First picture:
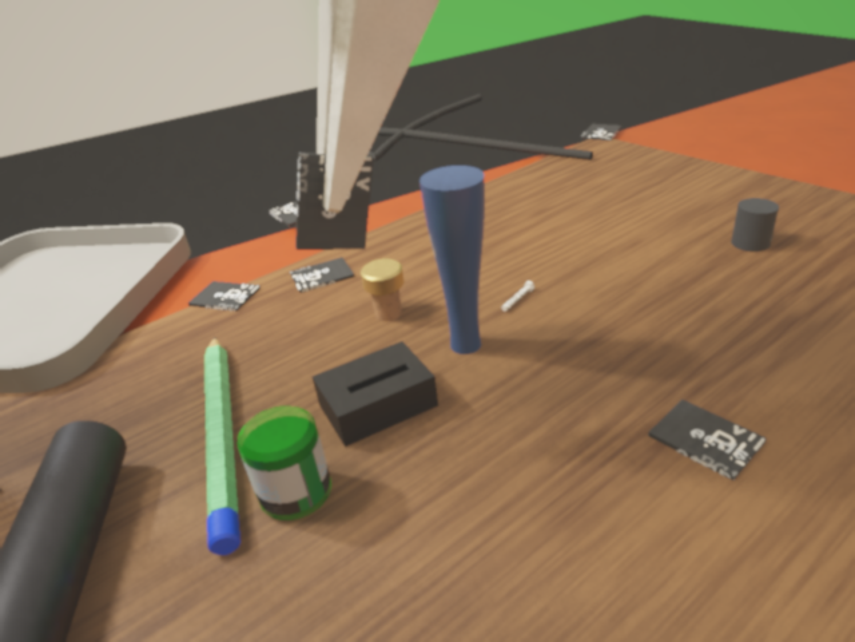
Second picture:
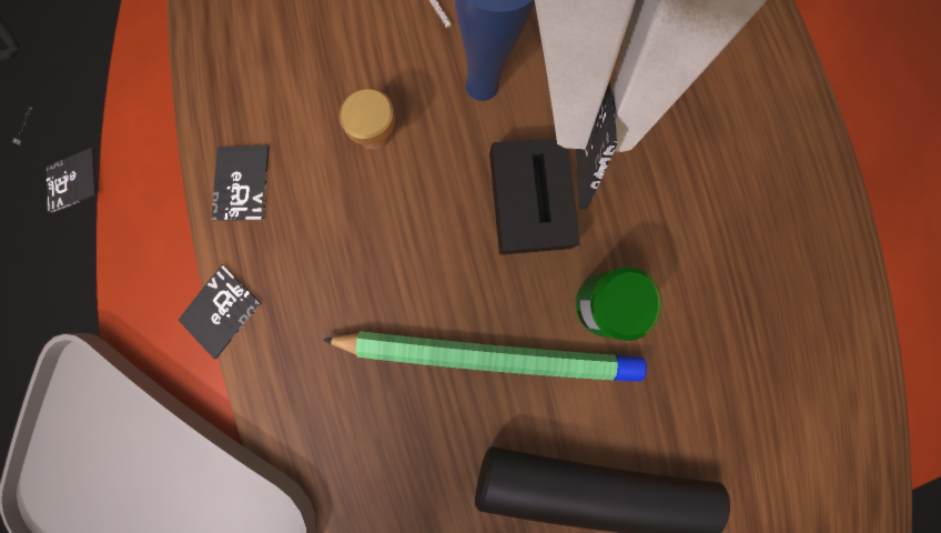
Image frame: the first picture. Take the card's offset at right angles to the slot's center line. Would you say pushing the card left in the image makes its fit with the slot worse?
Yes
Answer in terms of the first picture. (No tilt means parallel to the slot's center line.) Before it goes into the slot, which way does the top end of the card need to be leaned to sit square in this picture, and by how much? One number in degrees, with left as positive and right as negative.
15°
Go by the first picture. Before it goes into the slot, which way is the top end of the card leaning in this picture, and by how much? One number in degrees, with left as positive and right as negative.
-15°
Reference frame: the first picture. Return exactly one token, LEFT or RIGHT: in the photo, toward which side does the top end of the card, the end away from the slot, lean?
RIGHT
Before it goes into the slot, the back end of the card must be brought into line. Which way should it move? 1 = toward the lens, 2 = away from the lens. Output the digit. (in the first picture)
1
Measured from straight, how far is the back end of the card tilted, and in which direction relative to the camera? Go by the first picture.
5°, away from the camera
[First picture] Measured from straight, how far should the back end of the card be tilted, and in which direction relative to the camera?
5°, toward the camera
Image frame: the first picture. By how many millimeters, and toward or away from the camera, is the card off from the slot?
1.9 mm toward the camera.
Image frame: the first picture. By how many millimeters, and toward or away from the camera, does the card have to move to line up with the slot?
1.9 mm away from the camera.
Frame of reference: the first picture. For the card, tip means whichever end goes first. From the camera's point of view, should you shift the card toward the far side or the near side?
The far side
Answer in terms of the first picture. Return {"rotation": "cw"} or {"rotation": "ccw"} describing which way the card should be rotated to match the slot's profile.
{"rotation": "ccw"}
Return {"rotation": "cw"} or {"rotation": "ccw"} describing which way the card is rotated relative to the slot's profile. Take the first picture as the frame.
{"rotation": "cw"}
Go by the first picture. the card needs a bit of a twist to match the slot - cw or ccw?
ccw
